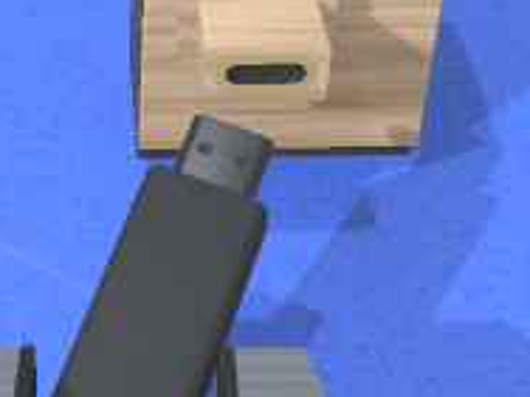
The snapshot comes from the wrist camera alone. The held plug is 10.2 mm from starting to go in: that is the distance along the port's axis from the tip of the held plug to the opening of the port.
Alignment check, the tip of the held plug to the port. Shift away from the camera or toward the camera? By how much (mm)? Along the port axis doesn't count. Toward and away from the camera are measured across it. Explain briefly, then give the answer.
Tip at (234, 130), port at (266, 73)
Gap along the axis ≈ 10.2 mm
Pushed straight in, it lands at (223, 61)
Its miss has a component of 19.0 px toward the camera
Scale that way ≈ 7.48 px/mm
Offset = 19.0 / 7.48 = 2.5 mm
Final answer: Away, 2.5 mm
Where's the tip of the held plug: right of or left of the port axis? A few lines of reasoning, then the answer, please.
Tip at (234, 130), port at (266, 73)
Gap along the axis ≈ 10.2 mm
Pushed straight in, it lands at (223, 61)
Its miss has a component of 40.2 px left
Scale that way ≈ 9.72 px/mm
Offset = 40.2 / 9.72 = 4.1 mm
Final answer: Left
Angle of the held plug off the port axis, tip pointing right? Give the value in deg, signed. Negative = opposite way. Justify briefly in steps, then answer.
Tip at (234, 130)
20 mm back along its center line: (157, 325)
If it were straight, that would be at (260, 293)
The difference has a component of 110.7 px left
At about 11.52 px/mm, that's 110.7 / 11.52 = 9.6 mm
Its rear end leans asin(9.6 / 20) = 29° that way, so its tip points right
Final answer: 29
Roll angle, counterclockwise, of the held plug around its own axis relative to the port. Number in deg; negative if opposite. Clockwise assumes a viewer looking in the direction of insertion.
1
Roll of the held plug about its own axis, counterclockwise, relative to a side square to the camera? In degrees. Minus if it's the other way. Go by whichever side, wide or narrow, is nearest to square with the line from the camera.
9
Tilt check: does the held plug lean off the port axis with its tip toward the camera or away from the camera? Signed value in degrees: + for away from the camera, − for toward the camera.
-20
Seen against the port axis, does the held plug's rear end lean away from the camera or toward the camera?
Away
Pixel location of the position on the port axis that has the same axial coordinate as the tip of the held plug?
(280, 142)
